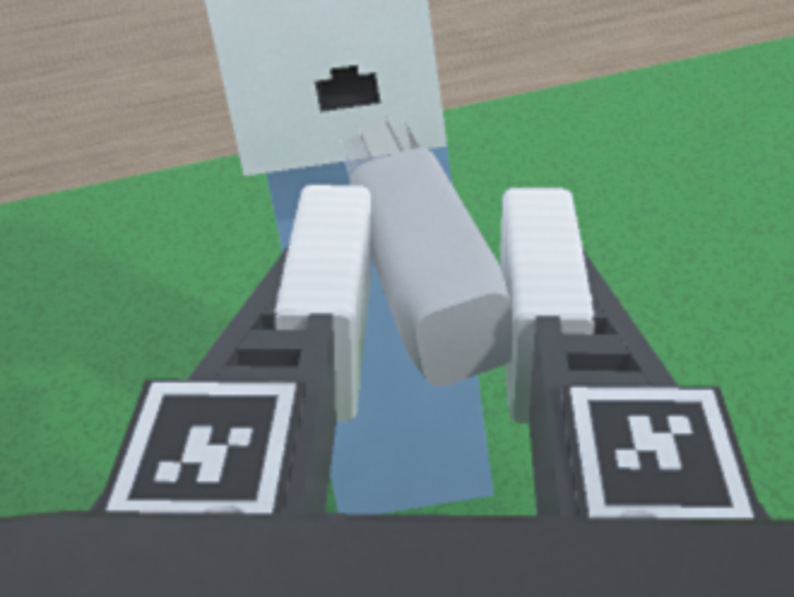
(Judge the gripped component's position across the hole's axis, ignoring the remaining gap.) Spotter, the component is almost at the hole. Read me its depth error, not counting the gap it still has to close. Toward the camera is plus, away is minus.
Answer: +1.8 mm

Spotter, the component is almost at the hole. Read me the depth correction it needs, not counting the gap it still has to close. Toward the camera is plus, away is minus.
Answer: -1.8 mm

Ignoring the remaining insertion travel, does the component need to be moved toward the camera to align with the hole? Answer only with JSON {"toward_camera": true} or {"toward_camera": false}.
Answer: {"toward_camera": false}

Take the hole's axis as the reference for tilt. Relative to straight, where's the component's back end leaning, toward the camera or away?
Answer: It's leaning toward the camera.

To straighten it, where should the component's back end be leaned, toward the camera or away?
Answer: It should be leaned away from the camera.

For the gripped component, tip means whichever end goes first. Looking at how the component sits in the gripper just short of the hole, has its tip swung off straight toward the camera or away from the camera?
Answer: Its tip has swung 7° away from the camera.

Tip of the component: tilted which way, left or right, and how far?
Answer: 11° to the left

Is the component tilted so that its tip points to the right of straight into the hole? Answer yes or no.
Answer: no

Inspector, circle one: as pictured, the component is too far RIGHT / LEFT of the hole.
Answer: Right

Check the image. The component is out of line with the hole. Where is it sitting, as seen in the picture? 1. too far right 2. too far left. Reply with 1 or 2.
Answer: 1

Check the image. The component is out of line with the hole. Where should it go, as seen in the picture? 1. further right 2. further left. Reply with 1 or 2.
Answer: 2
